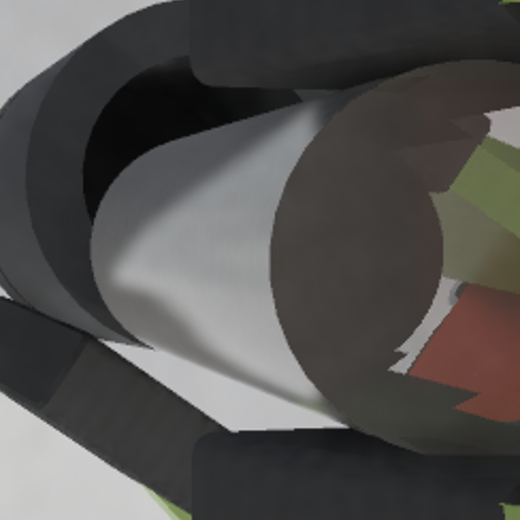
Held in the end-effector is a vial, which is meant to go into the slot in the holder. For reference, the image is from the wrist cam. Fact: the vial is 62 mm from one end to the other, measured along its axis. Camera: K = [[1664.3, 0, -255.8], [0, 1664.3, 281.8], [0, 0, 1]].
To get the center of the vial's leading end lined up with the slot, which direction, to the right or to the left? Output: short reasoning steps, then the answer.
Tip at [201, 248], slot at [205, 176]
Gap along the axis ≈ 3.6 mm
Pushed straight in, it lands at [190, 248]
Its miss has a component of 15.5 px to the left
Scale that way ≈ 11.7 px/mm
Offset = 15.5 / 11.7 = 1.3 mm
Answer: Right
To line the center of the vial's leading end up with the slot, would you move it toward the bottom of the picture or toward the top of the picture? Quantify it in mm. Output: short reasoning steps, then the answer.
Tip at [201, 248], slot at [205, 176]
Gap along the axis ≈ 3.6 mm
Pushed straight in, it lands at [190, 248]
Its miss has a component of 72.0 px toward the bottom of the picture
Scale that way ≈ 11.68 px/mm
Offset = 72.0 / 11.68 = 6.2 mm
Answer: Up, 6.2 mm
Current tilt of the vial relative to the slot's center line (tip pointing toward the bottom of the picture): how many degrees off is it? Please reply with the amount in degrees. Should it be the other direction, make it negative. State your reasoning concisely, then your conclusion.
Tip at [201, 248]
50 mm back along its center line: [389, 256]
If it were straight, that would be at [449, 233]
The difference has a component of 22.6 px toward the bottom of the picture
At about 18.68 px/mm, that's 22.6 / 18.68 = 1.2 mm
Its rear end leans asin(1.2 / 50) = 1° that way, so its tip points toward the top of the picture
Answer: -1
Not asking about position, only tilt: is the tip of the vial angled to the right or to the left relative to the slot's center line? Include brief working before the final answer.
Tip at [201, 248]
50 mm back along its center line: [389, 256]
If it were straight, that would be at [449, 233]
The difference has a component of 59.2 px to the left
At about 18.74 px/mm, that's 59.2 / 18.74 = 3.2 mm
Its rear end leans asin(3.2 / 50) = 4° that way, so its tip points to the right
Answer: Right
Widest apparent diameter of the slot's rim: 246 px
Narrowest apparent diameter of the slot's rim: 244 px
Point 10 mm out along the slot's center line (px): [239, 169]
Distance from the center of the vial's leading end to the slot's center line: 6.3 mm
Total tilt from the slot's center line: 4°
